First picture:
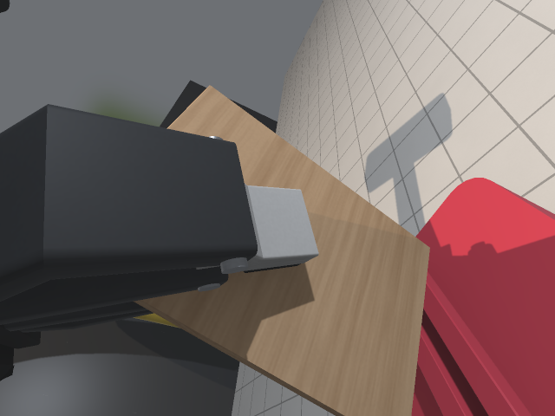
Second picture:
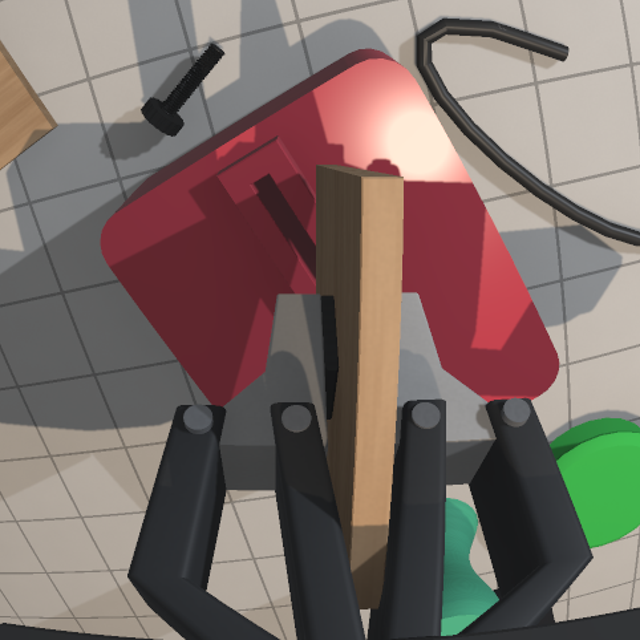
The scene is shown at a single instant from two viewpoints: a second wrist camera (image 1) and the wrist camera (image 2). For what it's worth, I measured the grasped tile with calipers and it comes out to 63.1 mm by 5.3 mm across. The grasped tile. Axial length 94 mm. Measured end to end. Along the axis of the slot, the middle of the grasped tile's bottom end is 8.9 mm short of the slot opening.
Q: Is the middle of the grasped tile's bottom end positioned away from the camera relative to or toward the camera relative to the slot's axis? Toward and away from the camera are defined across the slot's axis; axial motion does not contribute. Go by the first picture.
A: toward
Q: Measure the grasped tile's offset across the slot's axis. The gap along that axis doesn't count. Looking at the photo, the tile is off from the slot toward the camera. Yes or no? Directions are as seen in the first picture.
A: Yes
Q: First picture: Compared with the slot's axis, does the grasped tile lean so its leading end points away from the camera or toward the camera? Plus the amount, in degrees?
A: toward, 1°
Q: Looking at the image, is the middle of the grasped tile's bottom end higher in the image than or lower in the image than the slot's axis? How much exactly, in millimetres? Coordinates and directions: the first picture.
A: higher, 1.2 mm
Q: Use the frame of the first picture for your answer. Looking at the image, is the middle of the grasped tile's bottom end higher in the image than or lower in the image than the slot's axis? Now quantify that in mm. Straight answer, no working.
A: higher, 1.2 mm
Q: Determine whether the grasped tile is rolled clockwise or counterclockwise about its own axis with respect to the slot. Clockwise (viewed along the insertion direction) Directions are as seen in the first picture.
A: clockwise
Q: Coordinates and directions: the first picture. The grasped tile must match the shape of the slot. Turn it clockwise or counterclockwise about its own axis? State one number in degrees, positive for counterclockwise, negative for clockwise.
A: 32
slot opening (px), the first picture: [433, 342]
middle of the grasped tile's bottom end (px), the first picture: [414, 331]
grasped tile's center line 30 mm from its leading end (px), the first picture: [339, 281]
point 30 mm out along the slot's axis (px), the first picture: [355, 316]
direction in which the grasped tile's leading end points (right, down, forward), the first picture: [0.81, 0.56, 0.18]
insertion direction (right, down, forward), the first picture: [0.90, 0.36, 0.25]
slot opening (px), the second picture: [321, 274]
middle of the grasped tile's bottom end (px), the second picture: [325, 284]
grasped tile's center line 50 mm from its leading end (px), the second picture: [344, 333]
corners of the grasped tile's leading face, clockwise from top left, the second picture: [316, 164], [336, 164], [333, 396], [314, 397]
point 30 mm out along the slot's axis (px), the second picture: [321, 323]
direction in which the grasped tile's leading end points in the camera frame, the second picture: [0.02, -0.12, 0.99]
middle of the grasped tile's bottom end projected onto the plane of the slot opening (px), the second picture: [325, 271]
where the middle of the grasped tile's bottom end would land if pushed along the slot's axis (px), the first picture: [436, 338]
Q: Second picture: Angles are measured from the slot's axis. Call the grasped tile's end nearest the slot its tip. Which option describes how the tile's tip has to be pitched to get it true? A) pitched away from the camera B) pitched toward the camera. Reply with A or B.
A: B
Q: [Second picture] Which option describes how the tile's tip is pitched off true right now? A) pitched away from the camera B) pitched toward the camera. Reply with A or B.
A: A
